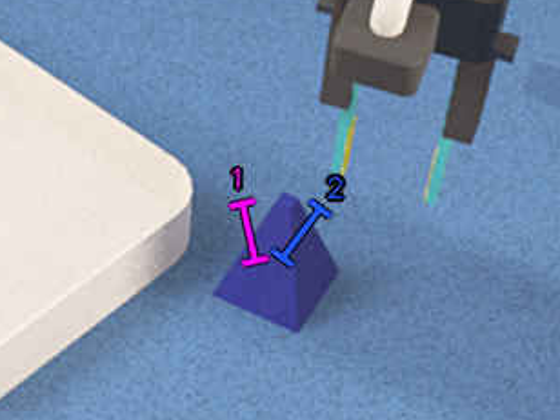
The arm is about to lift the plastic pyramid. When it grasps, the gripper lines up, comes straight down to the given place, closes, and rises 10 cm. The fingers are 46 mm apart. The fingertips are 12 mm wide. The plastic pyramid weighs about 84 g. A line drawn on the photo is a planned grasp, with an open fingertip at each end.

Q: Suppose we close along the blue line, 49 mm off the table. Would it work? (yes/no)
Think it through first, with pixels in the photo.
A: Open fingertips: (282, 257) and (320, 208)
Way in: clear.
The fingers overlap it by 22 mm from their tips.
Width at the pads: 23 mm
Once gripped, the pads press on it about 20° from head-on.
Weight: about 84 g
Center of mass: (279, 259), 9 mm horizontally from the middle of where it's gripped
The pads can hold that.
Answer: yes
